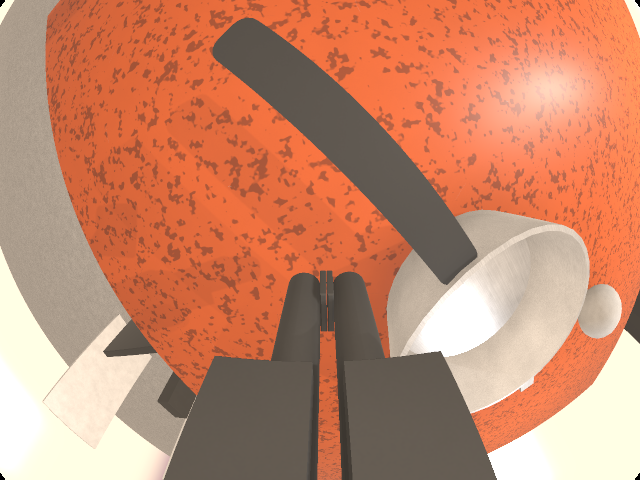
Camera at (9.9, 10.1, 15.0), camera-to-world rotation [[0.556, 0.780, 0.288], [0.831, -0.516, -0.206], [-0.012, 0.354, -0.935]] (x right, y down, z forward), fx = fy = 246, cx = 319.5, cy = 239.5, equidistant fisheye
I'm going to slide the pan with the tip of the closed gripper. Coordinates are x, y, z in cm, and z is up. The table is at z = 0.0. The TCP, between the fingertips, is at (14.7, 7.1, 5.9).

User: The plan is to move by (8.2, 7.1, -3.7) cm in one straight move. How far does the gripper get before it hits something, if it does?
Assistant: About 3.3 cm

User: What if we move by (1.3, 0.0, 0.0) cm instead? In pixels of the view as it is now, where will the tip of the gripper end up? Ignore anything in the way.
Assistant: (342, 308)

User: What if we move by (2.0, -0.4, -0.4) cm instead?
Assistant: (341, 317)
